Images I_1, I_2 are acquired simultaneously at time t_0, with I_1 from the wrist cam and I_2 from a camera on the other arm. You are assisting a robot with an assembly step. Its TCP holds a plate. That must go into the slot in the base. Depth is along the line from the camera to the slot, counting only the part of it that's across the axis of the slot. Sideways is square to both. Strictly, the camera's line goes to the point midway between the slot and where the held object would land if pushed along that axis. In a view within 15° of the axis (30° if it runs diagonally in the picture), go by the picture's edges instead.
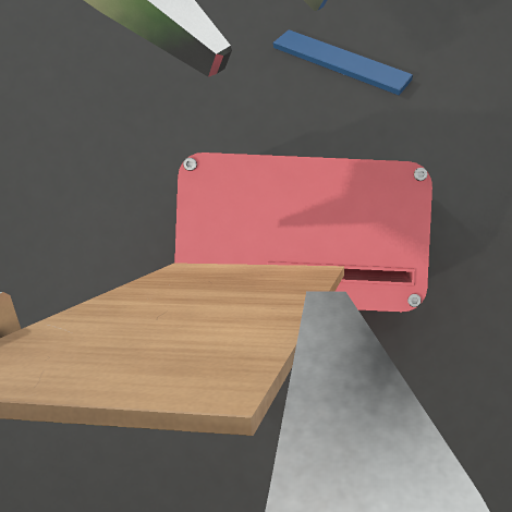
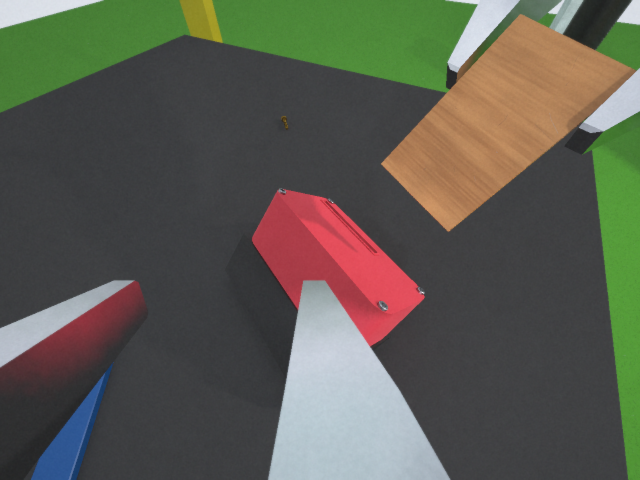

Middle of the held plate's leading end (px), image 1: x=257, y=268
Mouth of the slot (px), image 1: x=340, y=273
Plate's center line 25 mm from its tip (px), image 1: x=231, y=287
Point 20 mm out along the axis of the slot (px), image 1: x=339, y=281
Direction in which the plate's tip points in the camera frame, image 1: [0.14, -0.11, 0.98]
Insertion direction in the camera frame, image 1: [0.02, -0.02, 1.00]
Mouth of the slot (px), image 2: x=348, y=224
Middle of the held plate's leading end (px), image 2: x=412, y=195
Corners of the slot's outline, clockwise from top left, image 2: x=322, y=200, x=326, y=200, x=377, y=252, x=374, y=252
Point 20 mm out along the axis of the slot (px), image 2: x=363, y=203
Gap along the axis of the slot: 45.6 mm
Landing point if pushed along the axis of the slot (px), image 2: x=368, y=250
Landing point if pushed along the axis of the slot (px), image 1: x=277, y=255

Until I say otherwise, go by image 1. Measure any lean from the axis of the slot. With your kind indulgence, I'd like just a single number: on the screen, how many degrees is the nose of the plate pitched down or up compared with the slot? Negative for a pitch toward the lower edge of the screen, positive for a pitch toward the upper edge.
+5°

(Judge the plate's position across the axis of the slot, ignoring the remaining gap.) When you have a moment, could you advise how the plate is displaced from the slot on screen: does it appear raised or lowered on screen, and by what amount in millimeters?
Raised, 8.2 mm

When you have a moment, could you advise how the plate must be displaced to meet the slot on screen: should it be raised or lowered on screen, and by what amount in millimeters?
Lowered, 8.2 mm

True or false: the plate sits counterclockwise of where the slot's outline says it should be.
True.

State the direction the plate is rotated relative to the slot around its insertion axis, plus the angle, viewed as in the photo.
counterclockwise, 3°

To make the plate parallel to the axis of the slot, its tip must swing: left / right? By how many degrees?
7° left

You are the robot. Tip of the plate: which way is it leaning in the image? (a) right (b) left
a
